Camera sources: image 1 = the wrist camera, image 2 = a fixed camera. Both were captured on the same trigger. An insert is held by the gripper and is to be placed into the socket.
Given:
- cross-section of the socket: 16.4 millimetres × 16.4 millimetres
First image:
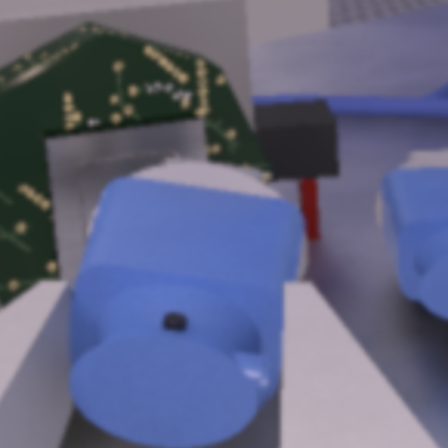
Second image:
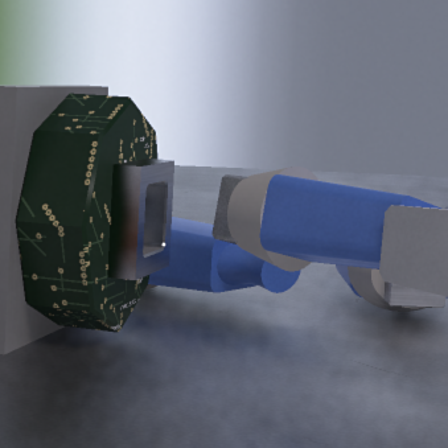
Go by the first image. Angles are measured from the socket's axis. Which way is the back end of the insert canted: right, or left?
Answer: It's canted left.
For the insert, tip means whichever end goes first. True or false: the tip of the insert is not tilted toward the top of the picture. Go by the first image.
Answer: False
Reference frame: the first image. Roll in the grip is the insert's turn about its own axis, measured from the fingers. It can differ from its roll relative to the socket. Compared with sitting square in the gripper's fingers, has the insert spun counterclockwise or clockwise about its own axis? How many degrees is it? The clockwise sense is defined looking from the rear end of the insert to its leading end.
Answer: clockwise, 8°
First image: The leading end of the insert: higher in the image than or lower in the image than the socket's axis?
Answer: higher
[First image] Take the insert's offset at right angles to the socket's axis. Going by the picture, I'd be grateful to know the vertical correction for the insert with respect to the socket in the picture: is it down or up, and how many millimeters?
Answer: Down, 3.0 mm
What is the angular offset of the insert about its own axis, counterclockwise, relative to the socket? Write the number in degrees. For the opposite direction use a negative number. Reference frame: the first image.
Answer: -12
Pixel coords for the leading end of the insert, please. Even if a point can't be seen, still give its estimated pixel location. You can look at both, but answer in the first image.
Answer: (206,209)
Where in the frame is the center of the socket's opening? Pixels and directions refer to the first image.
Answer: (133,205)
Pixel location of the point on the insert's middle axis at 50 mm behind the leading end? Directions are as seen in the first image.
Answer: (175,339)
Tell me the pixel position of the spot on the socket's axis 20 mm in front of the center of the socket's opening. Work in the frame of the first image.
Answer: (158,239)
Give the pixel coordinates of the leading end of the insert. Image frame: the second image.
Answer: (233,210)
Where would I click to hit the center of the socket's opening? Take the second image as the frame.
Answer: (155,218)
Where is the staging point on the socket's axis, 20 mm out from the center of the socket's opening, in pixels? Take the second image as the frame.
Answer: (236,225)
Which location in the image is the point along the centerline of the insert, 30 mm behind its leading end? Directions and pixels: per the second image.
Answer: (343,225)
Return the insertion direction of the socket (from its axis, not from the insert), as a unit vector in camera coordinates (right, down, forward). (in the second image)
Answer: [-0.94, -0.06, 0.33]
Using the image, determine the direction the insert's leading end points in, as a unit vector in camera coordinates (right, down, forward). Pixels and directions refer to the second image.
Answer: [-0.79, -0.07, 0.61]
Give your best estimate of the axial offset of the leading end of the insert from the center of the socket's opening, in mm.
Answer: 16.8 mm
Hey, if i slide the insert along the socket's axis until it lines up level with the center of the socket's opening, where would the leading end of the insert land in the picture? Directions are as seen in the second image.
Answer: (167,204)
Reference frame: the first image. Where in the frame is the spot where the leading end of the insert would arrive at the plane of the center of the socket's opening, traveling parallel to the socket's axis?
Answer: (182,183)
